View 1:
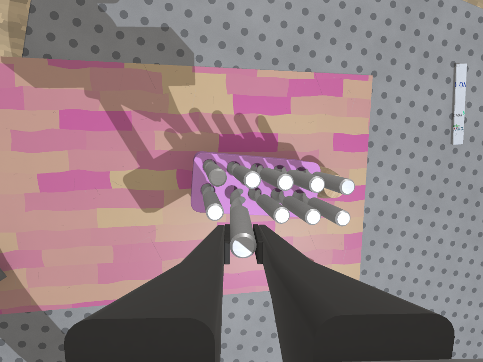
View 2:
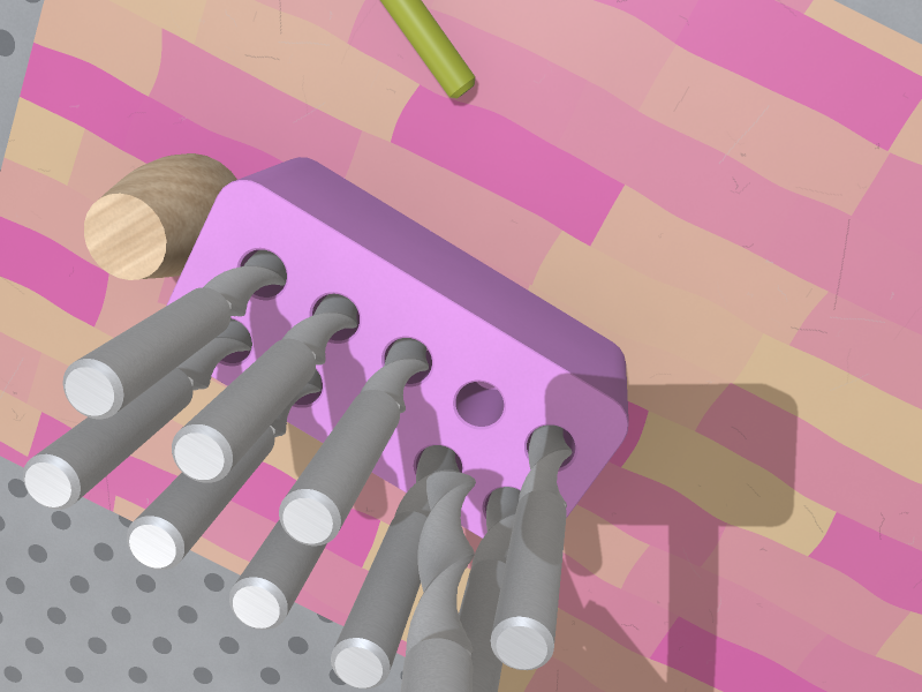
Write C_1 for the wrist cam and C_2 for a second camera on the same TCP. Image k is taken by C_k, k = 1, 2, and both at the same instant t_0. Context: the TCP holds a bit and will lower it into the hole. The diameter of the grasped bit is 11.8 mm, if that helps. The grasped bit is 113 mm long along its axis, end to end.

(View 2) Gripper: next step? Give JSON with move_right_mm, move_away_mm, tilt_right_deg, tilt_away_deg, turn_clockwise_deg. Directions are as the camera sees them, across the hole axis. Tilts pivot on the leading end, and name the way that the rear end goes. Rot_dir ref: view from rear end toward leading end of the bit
{"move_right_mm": 0.2, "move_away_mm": -5.3, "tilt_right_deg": -8, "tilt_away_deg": 1, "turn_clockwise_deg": 0}
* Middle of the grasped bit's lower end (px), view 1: (236, 193)
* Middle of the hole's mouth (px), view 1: (231, 192)
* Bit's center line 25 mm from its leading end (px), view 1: (237, 200)
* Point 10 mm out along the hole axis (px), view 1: (233, 194)
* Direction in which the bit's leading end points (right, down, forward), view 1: [-0.04, -0.16, 0.99]
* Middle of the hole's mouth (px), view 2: (479, 405)
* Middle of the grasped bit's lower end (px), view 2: (451, 481)
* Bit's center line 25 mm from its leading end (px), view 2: (447, 540)
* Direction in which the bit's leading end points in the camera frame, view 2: [0.02, -0.35, 0.93]
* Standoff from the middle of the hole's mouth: 0.0351 m
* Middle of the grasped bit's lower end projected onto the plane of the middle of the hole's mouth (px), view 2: (472, 421)
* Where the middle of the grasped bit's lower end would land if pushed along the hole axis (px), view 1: (231, 186)
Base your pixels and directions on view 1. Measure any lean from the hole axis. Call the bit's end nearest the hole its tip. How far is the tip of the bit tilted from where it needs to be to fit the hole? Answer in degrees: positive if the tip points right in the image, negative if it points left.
+8°
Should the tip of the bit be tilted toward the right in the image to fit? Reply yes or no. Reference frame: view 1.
no
